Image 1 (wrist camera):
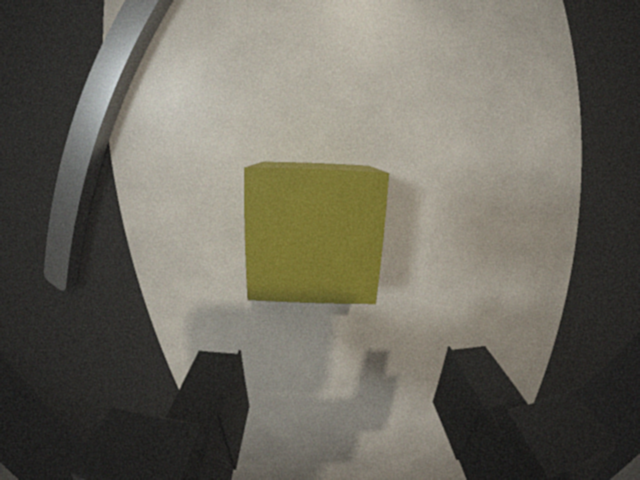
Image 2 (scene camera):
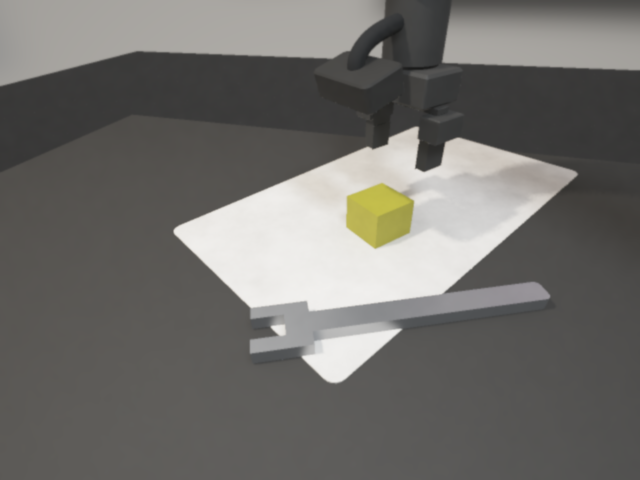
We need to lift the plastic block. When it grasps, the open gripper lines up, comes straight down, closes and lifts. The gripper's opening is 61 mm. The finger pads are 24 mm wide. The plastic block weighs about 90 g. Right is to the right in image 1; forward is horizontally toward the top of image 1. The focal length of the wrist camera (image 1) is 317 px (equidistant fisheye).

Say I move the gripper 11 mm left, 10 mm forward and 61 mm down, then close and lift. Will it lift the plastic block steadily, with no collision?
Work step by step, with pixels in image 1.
Open fingertips: [245, 272] and [377, 273]
Their height above the table: 13 mm
Way in: clear.
The fingers overlap it by 27 mm from their tips.
Width at the pads: 49 mm
Once gripped, the pads press on it head-on.
Weight: about 90 g
Center of mass: [314, 226], 22 mm horizontally from the middle of where it's gripped
The pads can hold that.
Answer: Yes

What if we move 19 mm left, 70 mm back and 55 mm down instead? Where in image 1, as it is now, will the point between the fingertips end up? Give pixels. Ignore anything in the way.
[299, 406]

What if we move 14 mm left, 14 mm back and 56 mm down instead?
[304, 325]
